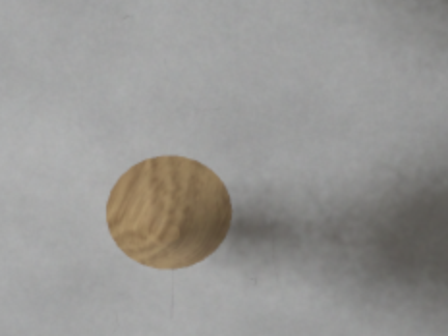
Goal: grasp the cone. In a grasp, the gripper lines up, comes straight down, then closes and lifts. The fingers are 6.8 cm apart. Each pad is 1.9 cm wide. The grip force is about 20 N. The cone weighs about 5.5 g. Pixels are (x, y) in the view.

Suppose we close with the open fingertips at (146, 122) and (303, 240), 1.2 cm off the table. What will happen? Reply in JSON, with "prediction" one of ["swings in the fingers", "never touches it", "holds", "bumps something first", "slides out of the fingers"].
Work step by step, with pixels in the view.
Way in: clear.
Between the pads: nothing. They close 0.7 cm short of it.
Answer: {"prediction": "never touches it"}
